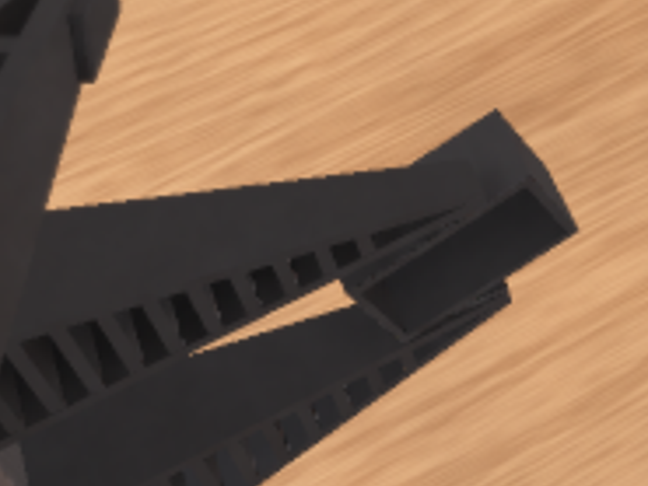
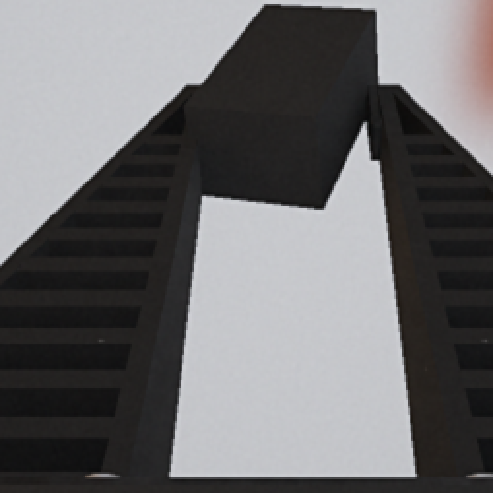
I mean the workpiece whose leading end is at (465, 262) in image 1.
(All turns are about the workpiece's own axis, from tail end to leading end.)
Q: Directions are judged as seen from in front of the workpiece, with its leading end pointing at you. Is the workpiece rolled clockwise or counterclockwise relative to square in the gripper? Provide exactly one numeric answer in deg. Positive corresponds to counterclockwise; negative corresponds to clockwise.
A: 17.6
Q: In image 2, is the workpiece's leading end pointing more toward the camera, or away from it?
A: away
